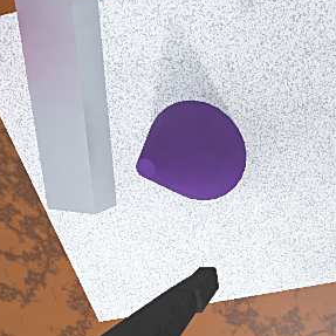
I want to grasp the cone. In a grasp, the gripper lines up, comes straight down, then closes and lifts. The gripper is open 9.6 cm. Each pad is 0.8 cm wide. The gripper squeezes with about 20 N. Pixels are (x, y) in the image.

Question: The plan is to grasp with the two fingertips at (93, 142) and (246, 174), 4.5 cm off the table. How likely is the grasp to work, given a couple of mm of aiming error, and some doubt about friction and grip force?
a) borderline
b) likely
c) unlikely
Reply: b
